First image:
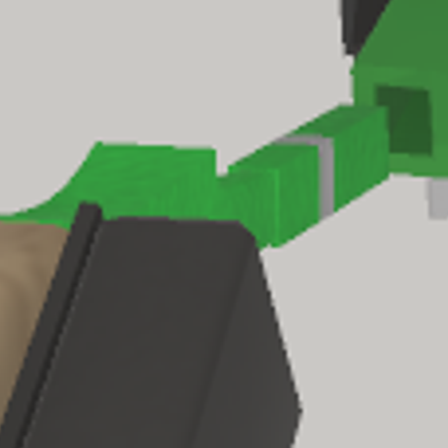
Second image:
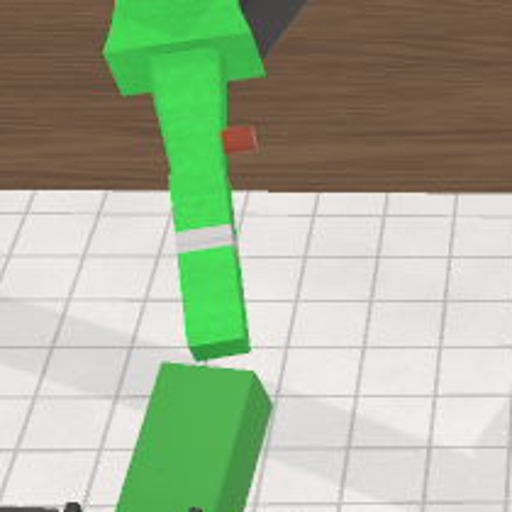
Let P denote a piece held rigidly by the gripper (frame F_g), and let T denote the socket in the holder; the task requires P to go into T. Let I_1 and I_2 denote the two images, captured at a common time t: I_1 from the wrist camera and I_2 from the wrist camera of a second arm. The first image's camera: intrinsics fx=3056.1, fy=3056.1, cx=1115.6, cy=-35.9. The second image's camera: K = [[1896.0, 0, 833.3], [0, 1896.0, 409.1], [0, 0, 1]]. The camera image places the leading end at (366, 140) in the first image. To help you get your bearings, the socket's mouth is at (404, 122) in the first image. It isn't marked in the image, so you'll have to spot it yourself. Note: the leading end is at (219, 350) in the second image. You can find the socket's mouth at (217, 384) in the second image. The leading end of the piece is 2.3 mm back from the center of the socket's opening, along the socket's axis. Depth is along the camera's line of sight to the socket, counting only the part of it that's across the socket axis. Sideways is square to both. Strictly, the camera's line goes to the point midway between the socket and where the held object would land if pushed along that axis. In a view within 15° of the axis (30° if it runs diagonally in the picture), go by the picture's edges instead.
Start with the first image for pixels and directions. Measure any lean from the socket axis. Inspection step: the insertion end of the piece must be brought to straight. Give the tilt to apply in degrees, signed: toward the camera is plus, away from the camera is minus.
15.4°
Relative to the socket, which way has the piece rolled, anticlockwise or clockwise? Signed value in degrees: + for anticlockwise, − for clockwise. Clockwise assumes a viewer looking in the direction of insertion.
4.0
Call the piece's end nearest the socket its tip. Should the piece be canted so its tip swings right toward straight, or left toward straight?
Left
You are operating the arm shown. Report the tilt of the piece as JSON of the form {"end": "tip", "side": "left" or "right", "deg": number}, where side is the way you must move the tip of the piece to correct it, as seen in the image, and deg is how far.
{"end": "tip", "side": "left", "deg": 12.4}
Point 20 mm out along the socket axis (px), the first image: (298, 315)
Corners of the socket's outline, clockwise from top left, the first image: (375, 86), (427, 91), (432, 157), (380, 153)
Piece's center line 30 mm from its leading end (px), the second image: (184, 46)
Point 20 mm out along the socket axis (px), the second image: (277, 181)
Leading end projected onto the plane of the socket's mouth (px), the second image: (212, 375)
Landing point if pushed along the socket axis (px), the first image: (378, 119)
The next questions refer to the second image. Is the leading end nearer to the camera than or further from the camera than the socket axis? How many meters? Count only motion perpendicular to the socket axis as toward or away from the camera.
Nearer, 0.001 m
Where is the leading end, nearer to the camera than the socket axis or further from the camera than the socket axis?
Nearer
